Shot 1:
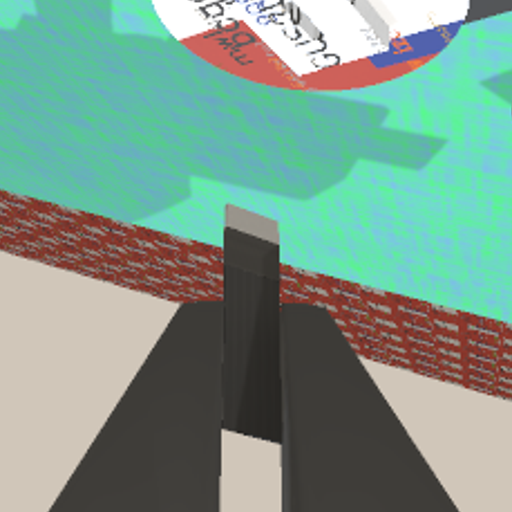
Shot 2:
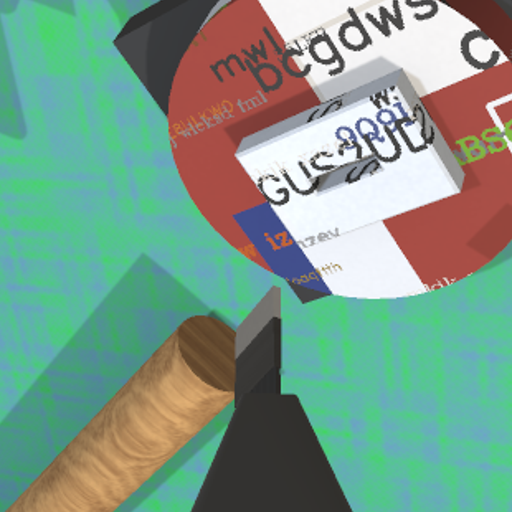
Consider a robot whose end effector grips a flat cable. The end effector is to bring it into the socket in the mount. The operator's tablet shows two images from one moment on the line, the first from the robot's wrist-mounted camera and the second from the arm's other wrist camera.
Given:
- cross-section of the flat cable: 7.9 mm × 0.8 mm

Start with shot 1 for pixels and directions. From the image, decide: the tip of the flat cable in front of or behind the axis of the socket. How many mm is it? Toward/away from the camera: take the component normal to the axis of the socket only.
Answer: Behind, 3 mm
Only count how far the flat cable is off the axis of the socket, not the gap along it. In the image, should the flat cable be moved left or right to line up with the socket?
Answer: Right
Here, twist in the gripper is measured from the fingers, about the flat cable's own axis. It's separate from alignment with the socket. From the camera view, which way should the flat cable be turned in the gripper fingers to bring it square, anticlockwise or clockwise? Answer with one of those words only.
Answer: anticlockwise
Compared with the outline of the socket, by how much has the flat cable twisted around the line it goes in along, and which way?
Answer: Anticlockwise, 26°.
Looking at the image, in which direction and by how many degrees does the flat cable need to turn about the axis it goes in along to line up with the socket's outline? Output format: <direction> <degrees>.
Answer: clockwise 26
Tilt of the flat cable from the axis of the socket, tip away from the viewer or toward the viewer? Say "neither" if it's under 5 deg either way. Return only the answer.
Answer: Away
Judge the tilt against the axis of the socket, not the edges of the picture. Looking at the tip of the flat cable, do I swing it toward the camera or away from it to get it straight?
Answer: Toward
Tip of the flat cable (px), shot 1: [251, 214]
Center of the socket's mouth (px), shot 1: [302, 22]
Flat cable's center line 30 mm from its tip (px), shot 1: [252, 416]
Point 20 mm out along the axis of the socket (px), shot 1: [287, 144]
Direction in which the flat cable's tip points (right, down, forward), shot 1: [0.03, -0.80, 0.60]
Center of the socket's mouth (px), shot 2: [344, 175]
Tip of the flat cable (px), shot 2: [257, 309]
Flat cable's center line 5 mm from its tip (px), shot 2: [257, 347]
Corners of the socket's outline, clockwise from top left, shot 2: [308, 180], [372, 155], [381, 169], [317, 194]
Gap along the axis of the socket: 30 mm
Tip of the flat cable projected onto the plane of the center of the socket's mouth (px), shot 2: [324, 146]
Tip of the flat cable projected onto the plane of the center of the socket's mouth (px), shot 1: [277, 31]
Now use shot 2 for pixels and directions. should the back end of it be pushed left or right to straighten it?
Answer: left
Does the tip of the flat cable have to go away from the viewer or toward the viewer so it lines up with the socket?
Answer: Away
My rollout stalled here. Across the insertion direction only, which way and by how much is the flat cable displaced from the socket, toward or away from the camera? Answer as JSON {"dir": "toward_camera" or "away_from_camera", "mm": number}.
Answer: {"dir": "toward_camera", "mm": 3}
